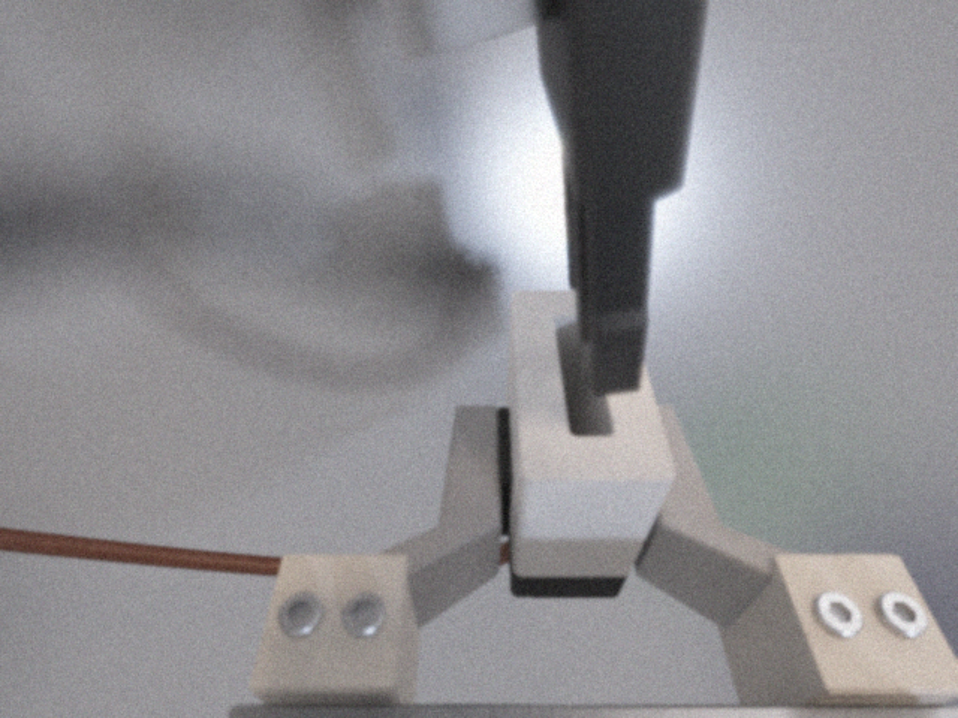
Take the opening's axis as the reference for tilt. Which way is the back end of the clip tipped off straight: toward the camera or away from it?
The back end is tipped toward the camera.
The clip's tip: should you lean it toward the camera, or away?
toward
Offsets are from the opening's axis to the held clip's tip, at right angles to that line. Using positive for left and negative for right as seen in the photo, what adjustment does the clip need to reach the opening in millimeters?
+1.6 mm
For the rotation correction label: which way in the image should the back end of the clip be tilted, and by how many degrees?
Right, 8°
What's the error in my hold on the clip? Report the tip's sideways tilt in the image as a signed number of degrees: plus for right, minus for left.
8°
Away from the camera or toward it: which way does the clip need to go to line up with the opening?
away
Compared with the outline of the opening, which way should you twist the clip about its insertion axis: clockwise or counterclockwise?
Twist it clockwise.
